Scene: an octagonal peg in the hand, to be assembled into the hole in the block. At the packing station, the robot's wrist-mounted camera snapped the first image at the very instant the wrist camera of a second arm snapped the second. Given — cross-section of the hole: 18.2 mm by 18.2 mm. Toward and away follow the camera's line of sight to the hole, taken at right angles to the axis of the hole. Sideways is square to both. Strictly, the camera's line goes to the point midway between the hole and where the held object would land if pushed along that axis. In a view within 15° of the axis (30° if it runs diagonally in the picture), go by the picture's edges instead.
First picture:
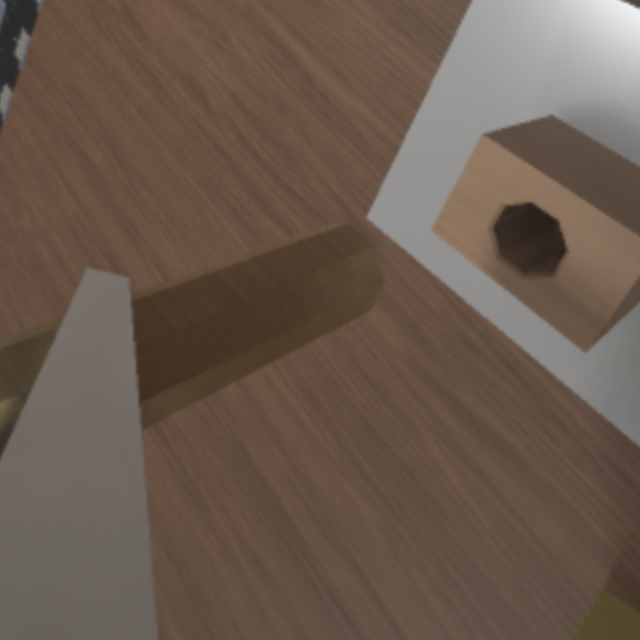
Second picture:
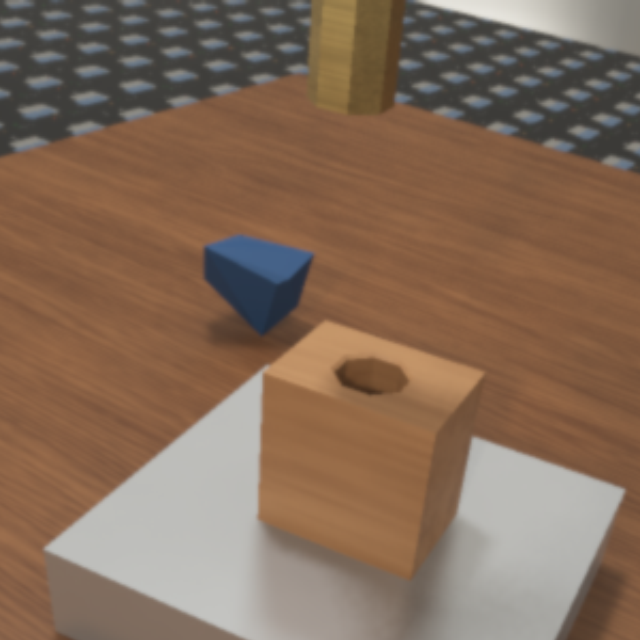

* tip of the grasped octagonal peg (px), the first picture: [345, 267]
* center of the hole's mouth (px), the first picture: [527, 239]
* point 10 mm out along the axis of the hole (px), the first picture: [510, 248]
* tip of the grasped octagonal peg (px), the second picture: [350, 101]
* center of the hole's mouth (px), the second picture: [372, 373]
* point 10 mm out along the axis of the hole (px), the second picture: [376, 338]
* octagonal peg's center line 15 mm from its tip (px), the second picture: [356, 27]
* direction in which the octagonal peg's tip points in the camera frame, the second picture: [-0.10, 0.78, 0.62]
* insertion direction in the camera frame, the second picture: [-0.10, 0.78, 0.62]
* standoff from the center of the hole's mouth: 64 mm
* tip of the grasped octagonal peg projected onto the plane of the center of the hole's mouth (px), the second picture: [328, 357]
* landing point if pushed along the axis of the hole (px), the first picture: [485, 207]
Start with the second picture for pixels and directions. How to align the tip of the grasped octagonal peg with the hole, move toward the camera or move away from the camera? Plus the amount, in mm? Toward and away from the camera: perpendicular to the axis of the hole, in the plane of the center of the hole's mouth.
toward, 6 mm
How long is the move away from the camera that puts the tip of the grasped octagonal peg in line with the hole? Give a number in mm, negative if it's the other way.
-6
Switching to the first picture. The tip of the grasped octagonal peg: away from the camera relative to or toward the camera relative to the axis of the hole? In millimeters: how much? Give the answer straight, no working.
away, 6 mm
